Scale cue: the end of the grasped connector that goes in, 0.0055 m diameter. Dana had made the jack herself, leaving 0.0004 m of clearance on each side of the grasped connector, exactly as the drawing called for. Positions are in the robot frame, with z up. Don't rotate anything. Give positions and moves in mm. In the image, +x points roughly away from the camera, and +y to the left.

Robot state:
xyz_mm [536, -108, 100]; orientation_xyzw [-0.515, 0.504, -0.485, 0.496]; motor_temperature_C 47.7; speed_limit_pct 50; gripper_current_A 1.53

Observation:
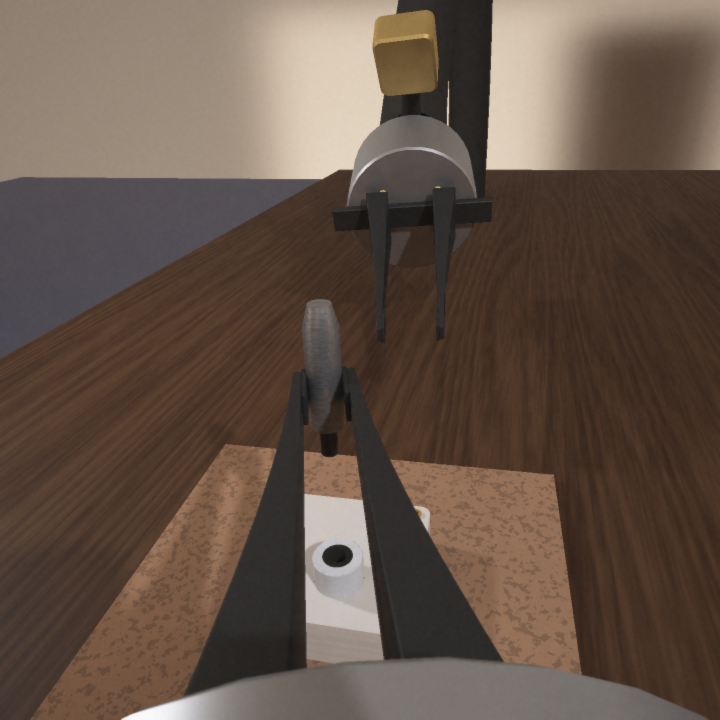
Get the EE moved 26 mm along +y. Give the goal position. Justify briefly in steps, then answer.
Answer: Now at [536, -108, 100]
Move by [0, 26, 0]
x: 536 + 0 = 536
y: -108 + 26 = -82
z: 100 + 0 = 100
Answer: [536, -82, 100]

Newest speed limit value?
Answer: 50%
